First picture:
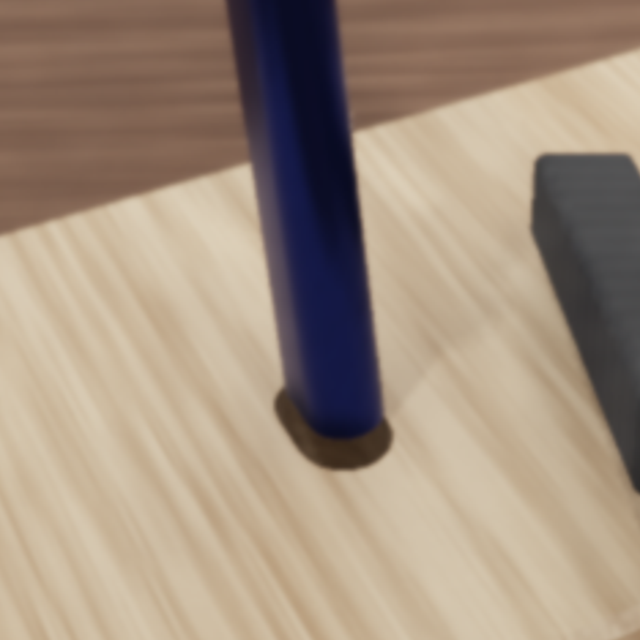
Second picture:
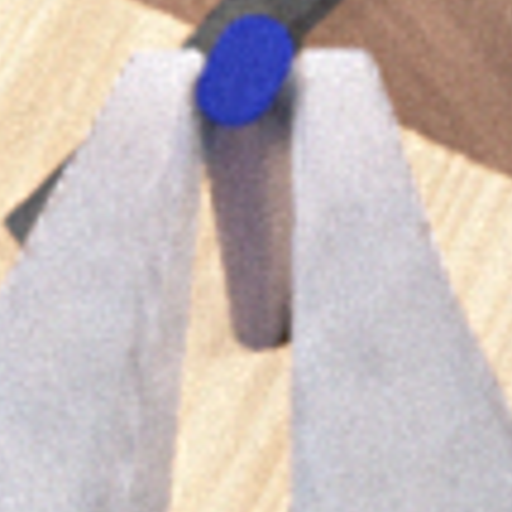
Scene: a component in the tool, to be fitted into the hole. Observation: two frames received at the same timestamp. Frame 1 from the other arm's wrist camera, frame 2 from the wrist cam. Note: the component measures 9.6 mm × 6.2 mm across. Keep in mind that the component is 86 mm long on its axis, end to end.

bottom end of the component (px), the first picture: [334, 397]
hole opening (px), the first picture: [332, 420]
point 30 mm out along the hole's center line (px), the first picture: [327, 92]
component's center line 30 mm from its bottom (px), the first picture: [291, 82]
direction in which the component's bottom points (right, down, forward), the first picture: [0.14, 0.84, 0.52]
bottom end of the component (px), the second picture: [264, 312]
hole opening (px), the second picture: [279, 303]
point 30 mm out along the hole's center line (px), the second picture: [252, 225]
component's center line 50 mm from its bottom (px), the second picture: [255, 194]
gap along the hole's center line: 0.4 mm
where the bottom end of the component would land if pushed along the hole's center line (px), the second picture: [265, 313]
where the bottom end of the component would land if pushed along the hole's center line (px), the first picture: [334, 401]
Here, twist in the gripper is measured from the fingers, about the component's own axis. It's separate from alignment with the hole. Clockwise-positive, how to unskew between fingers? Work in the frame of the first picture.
-28°
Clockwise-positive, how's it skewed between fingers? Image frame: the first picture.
+28°
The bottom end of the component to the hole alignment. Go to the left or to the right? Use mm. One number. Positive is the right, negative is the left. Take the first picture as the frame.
-0.1
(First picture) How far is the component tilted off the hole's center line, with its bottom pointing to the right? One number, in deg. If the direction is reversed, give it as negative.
5
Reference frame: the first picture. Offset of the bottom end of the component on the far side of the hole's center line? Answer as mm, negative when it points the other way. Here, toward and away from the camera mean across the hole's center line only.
2.0
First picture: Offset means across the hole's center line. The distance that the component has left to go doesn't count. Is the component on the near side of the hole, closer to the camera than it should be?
No
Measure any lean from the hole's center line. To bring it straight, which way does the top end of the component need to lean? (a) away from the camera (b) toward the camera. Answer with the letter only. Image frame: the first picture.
a
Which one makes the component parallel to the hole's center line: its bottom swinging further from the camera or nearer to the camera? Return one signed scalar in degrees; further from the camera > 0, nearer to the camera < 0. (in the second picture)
-4
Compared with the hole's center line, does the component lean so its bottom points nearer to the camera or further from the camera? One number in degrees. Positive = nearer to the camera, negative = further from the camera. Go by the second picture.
-4
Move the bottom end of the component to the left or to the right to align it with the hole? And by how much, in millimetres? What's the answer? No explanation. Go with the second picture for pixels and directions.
right, 1.9 mm
